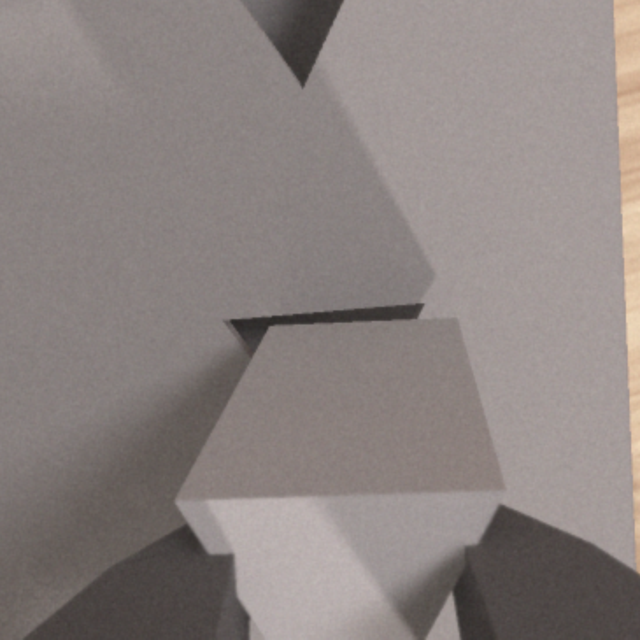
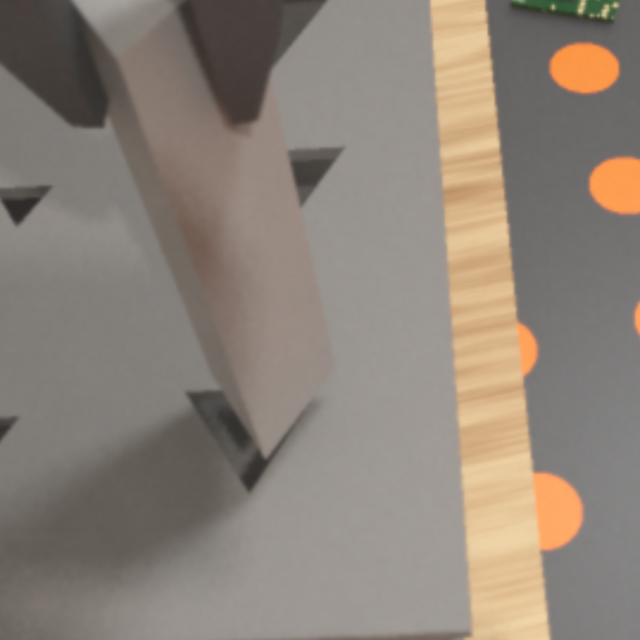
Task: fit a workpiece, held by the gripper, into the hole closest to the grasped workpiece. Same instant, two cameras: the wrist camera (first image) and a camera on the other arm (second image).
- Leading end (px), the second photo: [271, 399]
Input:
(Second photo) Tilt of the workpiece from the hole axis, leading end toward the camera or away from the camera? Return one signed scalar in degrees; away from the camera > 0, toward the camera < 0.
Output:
-8
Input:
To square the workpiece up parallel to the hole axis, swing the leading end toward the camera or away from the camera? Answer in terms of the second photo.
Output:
Away
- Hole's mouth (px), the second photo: [251, 422]
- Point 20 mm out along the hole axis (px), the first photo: [330, 421]
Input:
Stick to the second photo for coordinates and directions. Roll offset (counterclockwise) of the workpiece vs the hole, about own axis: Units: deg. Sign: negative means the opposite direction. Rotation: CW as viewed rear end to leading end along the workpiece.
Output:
-2
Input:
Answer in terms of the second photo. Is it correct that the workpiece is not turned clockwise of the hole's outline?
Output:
No
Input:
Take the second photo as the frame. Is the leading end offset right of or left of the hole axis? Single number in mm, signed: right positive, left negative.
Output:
4.9
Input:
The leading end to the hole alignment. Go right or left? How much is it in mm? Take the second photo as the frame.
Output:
Left, 4.9 mm
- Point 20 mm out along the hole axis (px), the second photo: [230, 362]
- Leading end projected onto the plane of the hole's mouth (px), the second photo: [276, 417]
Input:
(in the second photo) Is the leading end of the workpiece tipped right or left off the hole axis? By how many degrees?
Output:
Right, 1°
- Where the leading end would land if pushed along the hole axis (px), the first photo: [363, 358]
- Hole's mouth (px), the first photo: [328, 367]
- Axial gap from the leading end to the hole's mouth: 6.6 mm
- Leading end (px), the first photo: [365, 374]
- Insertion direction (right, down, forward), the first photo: [0.02, -0.22, 0.98]
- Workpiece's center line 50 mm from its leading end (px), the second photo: [195, 170]
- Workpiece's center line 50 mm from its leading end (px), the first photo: [354, 488]
